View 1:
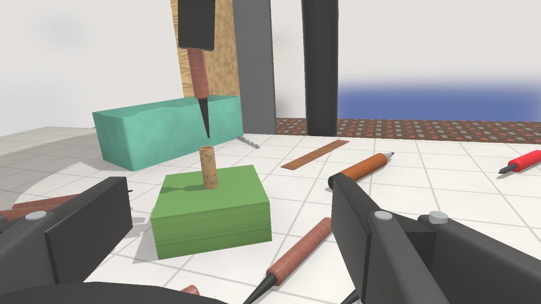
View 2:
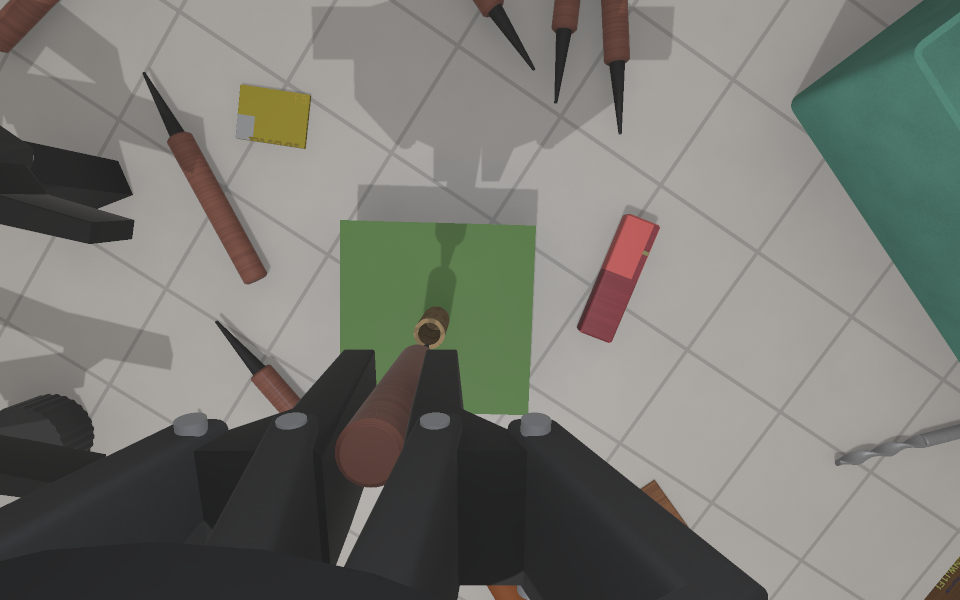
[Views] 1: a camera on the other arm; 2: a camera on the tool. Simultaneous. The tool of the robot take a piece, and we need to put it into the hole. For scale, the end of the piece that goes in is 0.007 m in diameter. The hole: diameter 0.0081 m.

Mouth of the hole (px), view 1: [206, 147]
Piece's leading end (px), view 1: [208, 138]
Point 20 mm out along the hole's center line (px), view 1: [203, 122]
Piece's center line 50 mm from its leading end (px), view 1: [198, 71]
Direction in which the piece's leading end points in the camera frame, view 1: [0.09, 0.95, 0.31]
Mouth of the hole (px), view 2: [429, 333]
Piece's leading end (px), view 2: [427, 345]
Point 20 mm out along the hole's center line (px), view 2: [424, 344]
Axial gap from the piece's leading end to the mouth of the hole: 7.4 mm
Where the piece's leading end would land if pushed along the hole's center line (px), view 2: [428, 341]
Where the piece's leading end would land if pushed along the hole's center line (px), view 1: [209, 147]

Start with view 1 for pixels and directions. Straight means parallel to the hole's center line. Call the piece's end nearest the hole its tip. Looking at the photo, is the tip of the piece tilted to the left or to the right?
To the right.

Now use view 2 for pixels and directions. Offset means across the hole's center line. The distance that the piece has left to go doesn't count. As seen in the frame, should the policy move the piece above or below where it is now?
Above

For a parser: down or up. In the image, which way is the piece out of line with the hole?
down

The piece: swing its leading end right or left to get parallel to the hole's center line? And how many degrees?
0°
